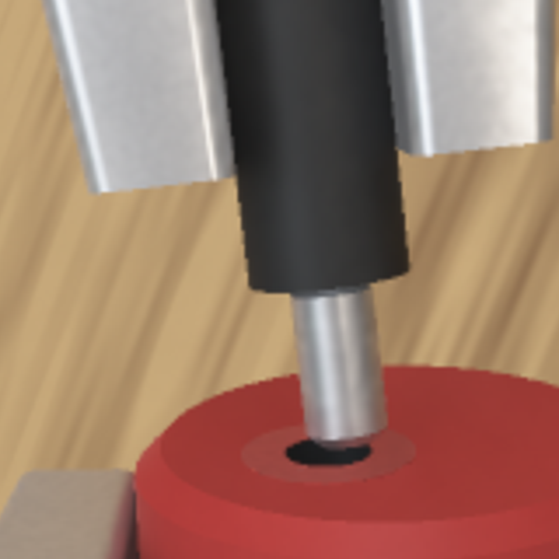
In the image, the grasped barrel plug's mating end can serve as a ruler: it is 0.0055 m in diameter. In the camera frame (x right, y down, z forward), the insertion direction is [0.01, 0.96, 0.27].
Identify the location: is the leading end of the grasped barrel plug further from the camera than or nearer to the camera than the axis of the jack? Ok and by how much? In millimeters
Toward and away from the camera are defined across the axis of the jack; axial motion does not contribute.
nearer, 0.7 mm

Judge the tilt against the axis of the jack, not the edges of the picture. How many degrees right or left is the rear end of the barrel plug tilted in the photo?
5° left.

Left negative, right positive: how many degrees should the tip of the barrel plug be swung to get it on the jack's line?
-5°

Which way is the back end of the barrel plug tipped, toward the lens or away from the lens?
Away from the lens

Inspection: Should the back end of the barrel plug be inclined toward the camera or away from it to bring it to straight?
The back end should be inclined 7° toward the camera.
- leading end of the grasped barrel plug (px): x=348, y=441
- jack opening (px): x=328, y=452
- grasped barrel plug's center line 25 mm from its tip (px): x=304, y=64
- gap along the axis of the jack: 1.0 mm
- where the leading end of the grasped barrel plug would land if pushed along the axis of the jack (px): x=348, y=455
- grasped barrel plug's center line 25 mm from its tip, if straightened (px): x=340, y=65
